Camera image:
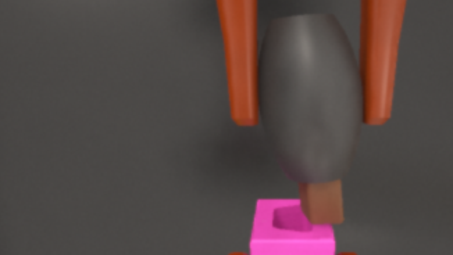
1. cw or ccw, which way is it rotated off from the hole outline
ccw

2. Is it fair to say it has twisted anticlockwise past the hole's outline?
Yes

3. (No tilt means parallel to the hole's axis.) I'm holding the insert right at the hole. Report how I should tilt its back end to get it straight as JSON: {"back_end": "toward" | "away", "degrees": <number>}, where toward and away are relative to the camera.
{"back_end": "toward", "degrees": 2.6}

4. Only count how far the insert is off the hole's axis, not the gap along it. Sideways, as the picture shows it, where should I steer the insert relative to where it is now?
Further left

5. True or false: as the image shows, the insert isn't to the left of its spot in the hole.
True

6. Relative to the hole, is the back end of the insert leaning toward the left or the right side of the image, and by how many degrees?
Toward the left side, 5.8 degrees
